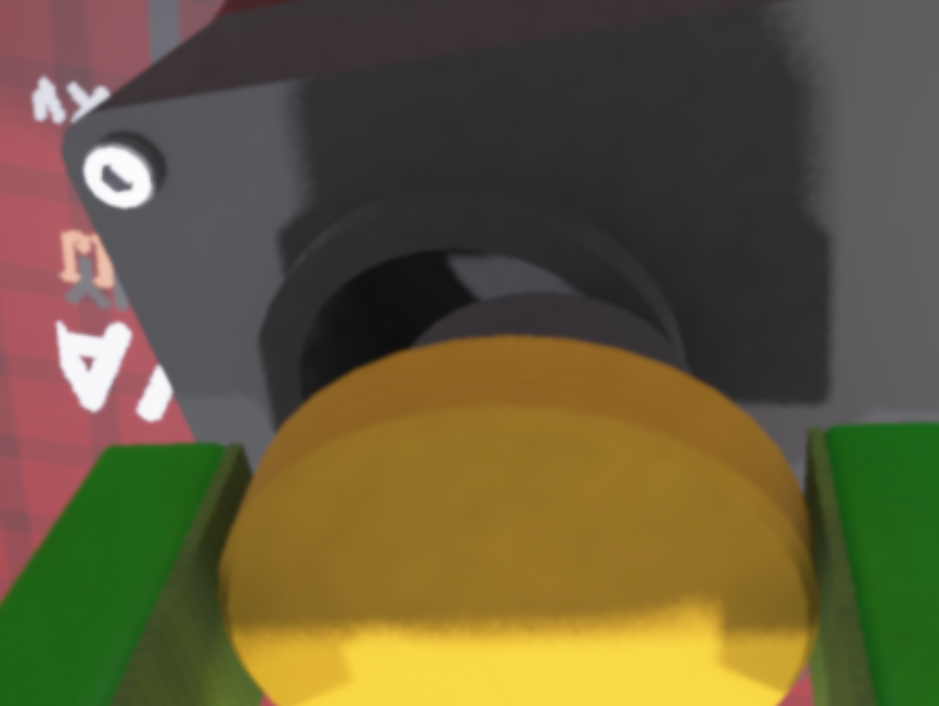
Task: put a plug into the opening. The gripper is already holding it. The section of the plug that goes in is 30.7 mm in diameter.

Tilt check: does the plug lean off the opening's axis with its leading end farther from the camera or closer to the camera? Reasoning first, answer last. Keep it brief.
Leading end at [548, 413]
20 mm back along its center line: [527, 601]
If it were straight, that would be at [511, 582]
The difference has a component of 16.1 px farther from the camera
At about 9.84 px/mm, that's 16.1 / 9.84 = 1.6 mm
Its tail end leans asin(1.6 / 20) = 5° that way, so its leading end points closer to the camera
Answer: closer
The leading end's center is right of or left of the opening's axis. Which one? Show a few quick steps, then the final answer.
Leading end at [548, 413], opening at [470, 398]
Gap along the axis ≈ 2.5 mm
Pushed straight in, it lands at [551, 396]
Its miss has a component of 77.5 px right
Scale that way ≈ 10.94 px/mm
Offset = 77.5 / 10.94 = 7.1 mm
Answer: right
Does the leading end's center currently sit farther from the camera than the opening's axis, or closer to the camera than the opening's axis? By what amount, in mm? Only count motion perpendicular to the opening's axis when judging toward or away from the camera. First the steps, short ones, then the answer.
Leading end at [548, 413], opening at [470, 398]
Gap along the axis ≈ 2.5 mm
Pushed straight in, it lands at [551, 396]
Its miss has a component of 21.8 px closer to the camera
Scale that way ≈ 8.73 px/mm
Offset = 21.8 / 8.73 = 2.5 mm
Answer: closer, 2.5 mm
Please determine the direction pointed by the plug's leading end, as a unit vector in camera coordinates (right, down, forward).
[-0.02, -0.55, 0.84]
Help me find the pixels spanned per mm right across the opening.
11.0
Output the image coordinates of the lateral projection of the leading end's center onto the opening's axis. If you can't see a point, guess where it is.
[465, 415]
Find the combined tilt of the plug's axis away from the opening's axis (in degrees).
6 deg
